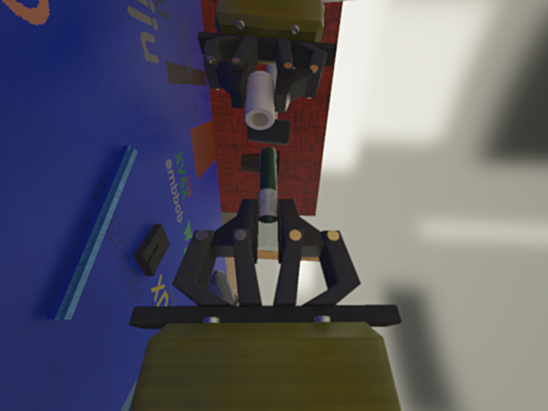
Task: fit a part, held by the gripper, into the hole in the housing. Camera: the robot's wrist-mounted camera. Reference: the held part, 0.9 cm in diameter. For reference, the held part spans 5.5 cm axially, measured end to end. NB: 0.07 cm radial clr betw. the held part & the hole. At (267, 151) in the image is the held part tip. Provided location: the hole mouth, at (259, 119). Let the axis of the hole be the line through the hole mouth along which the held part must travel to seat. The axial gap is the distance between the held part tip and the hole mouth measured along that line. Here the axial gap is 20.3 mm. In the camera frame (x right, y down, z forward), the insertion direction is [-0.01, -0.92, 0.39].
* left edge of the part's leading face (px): (260, 151)
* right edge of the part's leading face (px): (275, 151)
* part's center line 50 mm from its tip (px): (268, 237)
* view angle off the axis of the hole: 46°
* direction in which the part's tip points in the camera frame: [-0.02, -0.87, 0.49]
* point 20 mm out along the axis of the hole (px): (259, 148)
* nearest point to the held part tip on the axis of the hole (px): (259, 149)
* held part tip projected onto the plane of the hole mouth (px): (267, 122)
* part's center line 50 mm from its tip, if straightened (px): (267, 241)
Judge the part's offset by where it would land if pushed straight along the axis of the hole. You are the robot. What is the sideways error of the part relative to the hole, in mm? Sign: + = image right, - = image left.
+5 mm
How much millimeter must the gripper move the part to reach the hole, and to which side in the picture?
5 mm to the left
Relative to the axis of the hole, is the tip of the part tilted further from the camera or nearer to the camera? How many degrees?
further, 7°
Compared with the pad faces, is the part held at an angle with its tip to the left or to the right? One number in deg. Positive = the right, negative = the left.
0
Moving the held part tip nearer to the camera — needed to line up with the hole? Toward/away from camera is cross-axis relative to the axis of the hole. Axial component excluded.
yes
